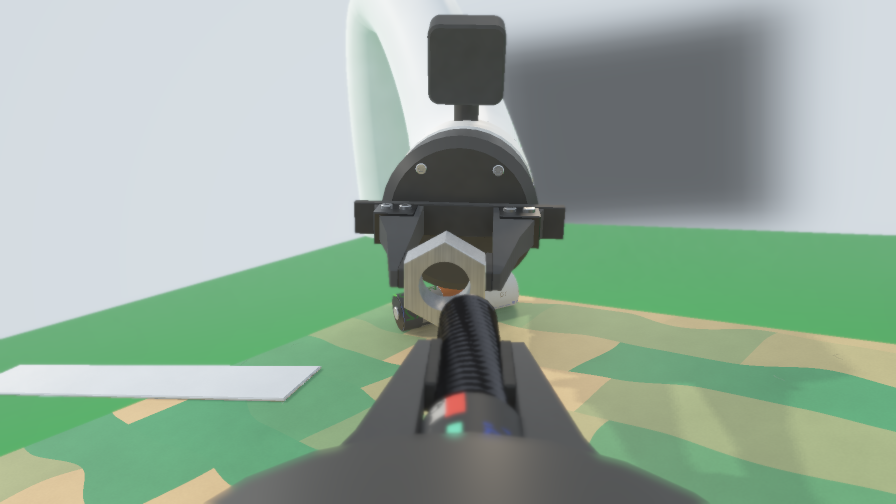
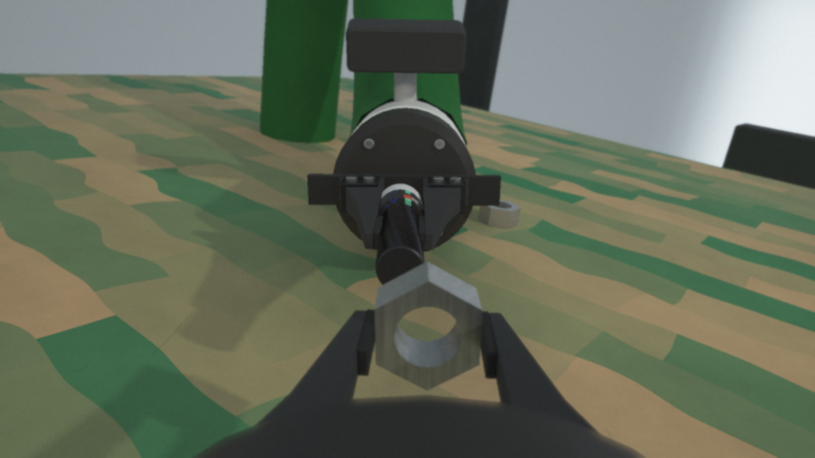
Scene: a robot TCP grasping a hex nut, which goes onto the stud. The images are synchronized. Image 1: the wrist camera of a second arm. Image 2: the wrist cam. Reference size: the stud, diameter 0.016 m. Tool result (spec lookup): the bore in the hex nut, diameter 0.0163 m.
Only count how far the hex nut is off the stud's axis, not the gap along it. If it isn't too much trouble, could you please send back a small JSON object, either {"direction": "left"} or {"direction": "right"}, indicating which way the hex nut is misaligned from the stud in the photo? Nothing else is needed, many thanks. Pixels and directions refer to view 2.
{"direction": "right"}
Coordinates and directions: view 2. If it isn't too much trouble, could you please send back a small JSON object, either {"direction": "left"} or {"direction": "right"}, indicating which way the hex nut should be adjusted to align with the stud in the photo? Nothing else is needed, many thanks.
{"direction": "left"}
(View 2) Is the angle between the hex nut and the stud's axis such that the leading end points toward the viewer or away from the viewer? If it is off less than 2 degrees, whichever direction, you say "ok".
ok
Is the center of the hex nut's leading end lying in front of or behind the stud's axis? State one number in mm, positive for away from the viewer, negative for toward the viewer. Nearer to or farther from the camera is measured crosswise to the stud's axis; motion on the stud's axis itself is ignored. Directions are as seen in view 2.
1.5
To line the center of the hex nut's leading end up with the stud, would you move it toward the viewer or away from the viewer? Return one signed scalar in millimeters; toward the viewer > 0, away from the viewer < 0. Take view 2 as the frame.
1.5
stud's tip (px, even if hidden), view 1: [467, 320]
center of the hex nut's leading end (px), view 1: [444, 286]
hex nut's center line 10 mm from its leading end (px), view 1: [445, 276]
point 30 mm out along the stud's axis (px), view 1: [466, 283]
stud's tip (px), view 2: [400, 269]
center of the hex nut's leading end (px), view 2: [426, 313]
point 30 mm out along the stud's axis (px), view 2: [400, 309]
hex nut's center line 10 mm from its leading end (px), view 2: [427, 330]
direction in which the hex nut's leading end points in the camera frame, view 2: [0.00, -0.30, 0.95]
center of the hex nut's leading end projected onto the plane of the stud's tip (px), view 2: [422, 273]
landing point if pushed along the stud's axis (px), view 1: [442, 323]
